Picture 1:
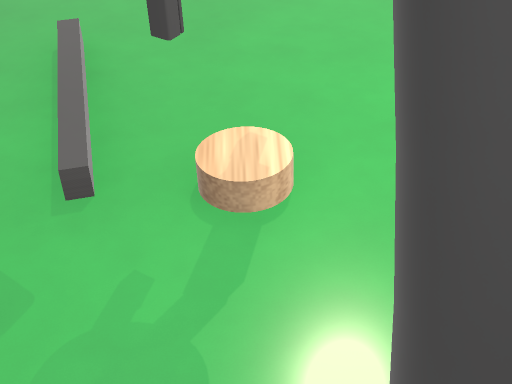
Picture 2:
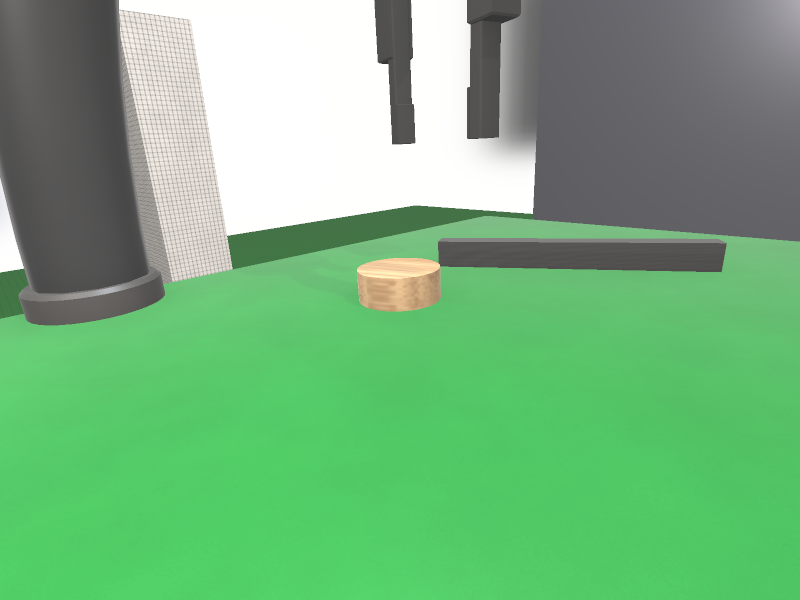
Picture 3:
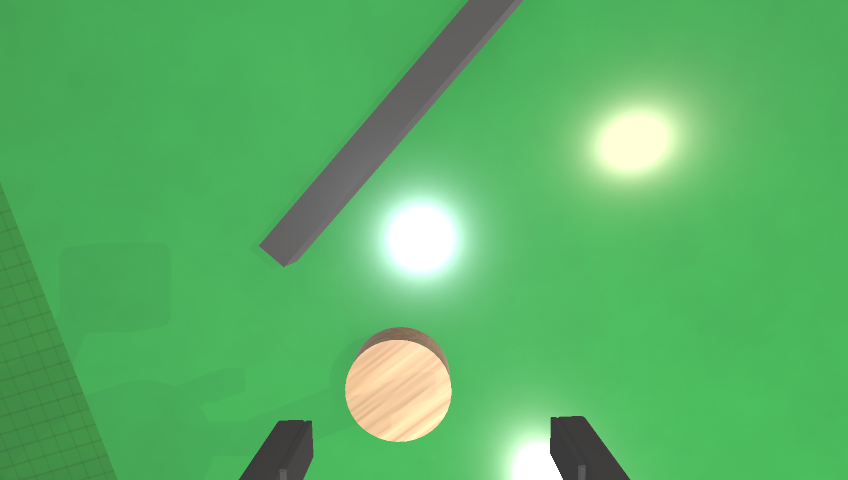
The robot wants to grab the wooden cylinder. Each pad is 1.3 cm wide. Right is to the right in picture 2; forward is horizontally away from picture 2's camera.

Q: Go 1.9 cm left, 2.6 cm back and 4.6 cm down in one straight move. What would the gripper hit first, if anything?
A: Nothing
